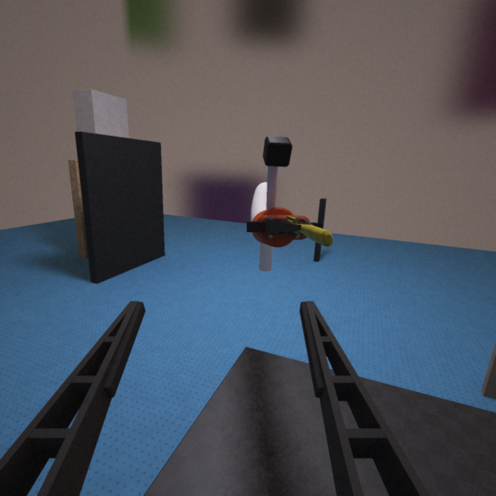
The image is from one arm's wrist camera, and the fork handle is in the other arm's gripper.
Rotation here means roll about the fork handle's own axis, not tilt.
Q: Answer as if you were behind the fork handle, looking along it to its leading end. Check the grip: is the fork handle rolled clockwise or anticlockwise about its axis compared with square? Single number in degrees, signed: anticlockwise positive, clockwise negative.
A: -21
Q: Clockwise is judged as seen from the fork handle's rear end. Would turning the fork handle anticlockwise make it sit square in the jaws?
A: yes
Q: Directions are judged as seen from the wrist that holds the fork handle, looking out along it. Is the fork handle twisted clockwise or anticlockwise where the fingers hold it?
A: clockwise
